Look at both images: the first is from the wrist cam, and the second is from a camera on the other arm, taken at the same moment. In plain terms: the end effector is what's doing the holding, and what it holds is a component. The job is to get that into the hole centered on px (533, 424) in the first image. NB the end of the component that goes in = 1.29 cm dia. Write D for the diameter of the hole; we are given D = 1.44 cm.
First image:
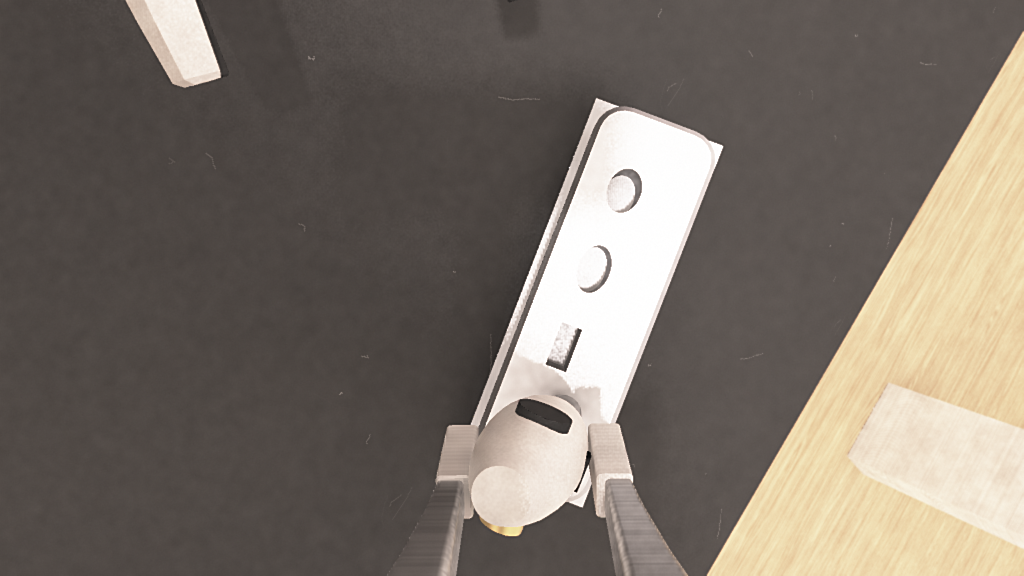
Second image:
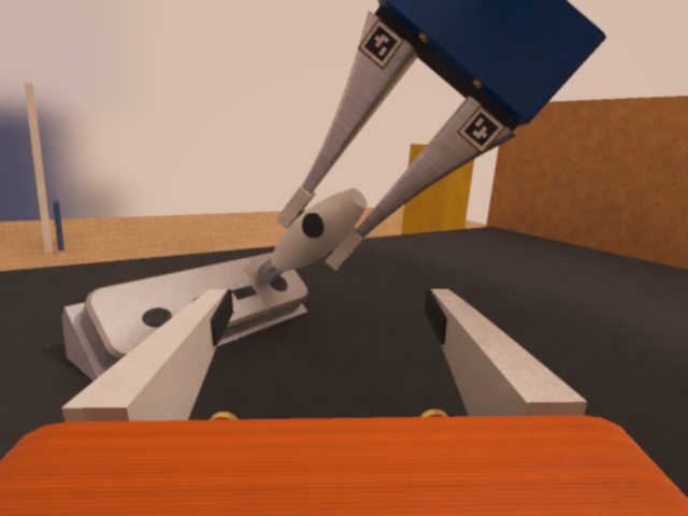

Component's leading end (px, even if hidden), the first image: x=562, y=413
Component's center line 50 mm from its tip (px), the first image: x=535, y=450
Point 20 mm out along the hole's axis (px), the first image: x=534, y=438
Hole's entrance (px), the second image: x=278, y=282
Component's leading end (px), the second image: x=265, y=274
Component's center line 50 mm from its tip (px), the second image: x=313, y=235
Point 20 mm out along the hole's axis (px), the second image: x=292, y=264
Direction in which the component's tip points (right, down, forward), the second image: [-0.68, 0.49, 0.55]
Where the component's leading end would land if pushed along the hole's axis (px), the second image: x=263, y=276
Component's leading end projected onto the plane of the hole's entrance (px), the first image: x=562, y=412
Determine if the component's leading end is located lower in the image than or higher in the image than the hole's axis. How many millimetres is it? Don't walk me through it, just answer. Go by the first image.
Higher, 4.3 mm
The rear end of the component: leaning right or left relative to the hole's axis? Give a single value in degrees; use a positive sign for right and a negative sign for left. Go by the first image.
-11
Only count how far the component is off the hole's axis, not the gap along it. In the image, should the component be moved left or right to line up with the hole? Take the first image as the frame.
Left
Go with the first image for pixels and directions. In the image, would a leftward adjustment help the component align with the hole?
Yes
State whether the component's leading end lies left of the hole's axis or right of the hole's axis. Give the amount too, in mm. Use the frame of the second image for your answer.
Left, 10.2 mm
